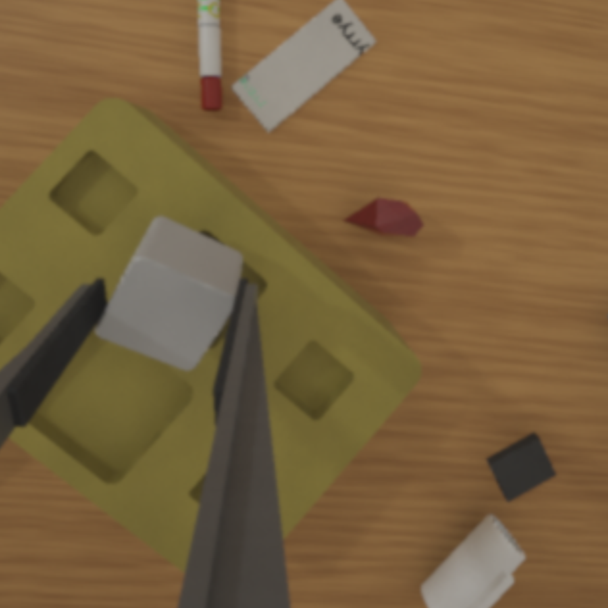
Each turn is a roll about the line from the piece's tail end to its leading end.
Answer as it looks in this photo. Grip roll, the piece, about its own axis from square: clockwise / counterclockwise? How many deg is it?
31° clockwise
